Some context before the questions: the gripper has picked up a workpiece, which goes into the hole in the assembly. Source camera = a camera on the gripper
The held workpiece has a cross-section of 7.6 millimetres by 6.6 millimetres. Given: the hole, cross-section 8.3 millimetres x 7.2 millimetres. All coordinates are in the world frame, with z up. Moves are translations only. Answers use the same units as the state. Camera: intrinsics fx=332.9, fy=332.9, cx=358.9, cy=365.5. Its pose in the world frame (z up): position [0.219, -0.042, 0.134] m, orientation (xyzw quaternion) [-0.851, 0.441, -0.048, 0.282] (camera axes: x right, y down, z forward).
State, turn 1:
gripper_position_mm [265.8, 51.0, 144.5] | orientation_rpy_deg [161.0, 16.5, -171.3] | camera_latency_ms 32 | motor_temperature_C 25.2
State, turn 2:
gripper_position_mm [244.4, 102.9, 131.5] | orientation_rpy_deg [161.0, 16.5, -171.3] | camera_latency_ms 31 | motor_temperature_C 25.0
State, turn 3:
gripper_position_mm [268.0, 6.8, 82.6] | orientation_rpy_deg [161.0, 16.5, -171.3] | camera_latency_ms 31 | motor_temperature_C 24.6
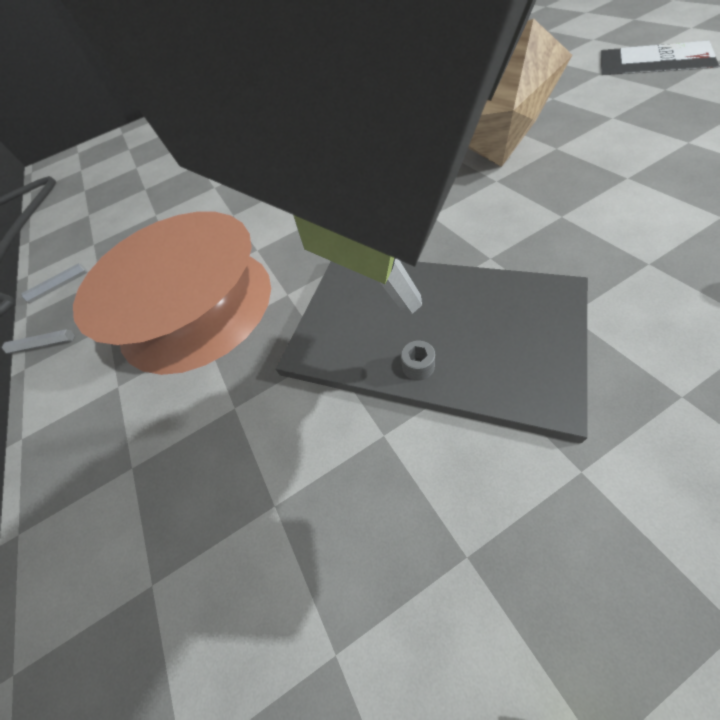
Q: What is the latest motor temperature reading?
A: 24.6 C

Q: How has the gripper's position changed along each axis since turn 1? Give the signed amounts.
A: [2.2, -44.2, -61.9]

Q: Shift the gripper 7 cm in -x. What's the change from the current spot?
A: [-70.0, 0.0, 0.0]

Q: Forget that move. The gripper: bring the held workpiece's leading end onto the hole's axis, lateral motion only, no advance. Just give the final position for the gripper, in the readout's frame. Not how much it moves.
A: [273.5, 9.0, 82.6]
